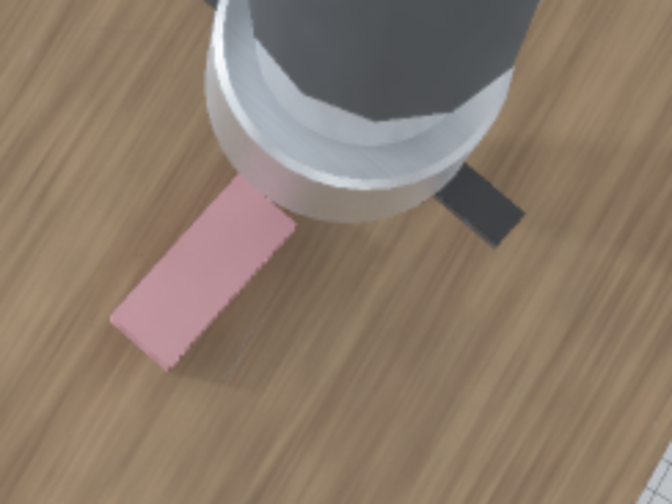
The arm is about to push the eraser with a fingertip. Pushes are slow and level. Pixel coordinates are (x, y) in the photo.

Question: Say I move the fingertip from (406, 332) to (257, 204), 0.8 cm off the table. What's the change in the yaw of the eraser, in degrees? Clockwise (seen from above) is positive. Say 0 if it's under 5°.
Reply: -33
